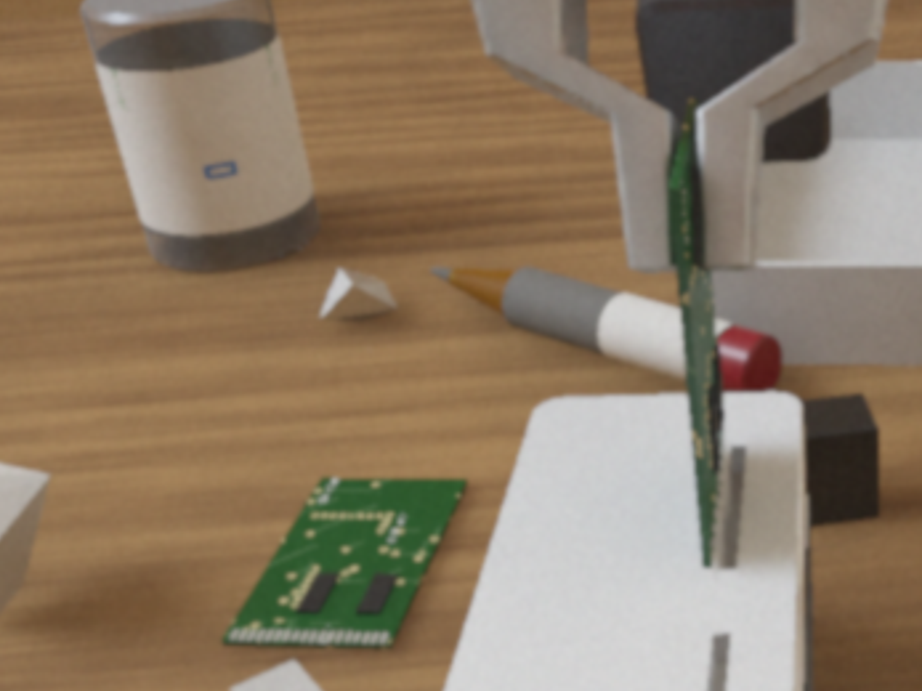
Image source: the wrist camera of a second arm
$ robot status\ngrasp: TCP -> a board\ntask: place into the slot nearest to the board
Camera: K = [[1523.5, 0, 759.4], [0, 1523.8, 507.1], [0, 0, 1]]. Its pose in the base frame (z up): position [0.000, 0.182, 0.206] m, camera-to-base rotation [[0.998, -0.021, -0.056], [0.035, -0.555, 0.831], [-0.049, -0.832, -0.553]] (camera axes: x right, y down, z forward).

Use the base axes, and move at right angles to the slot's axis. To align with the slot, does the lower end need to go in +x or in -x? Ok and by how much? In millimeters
+x, 3 mm
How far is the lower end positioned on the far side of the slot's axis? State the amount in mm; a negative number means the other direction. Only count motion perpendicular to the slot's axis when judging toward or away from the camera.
0
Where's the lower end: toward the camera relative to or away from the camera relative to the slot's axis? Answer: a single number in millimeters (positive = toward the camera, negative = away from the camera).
0
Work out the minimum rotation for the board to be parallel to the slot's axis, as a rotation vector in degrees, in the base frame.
[0, 0, 0]
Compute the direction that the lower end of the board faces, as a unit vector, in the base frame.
[0.00, 0.00, -1.00]
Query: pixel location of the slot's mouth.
[733, 503]
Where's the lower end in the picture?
[714, 505]
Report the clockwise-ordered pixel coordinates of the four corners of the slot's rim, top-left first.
[730, 445], [747, 444], [736, 569], [718, 570]
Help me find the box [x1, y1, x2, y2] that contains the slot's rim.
[718, 444, 747, 570]
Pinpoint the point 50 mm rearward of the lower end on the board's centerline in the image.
[693, 241]
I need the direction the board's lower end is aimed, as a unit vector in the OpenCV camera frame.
[0.05, 0.83, 0.55]
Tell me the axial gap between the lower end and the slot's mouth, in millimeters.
0 mm
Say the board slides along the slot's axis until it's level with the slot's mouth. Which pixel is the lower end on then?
[714, 506]
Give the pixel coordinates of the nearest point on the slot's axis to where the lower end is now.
[733, 502]
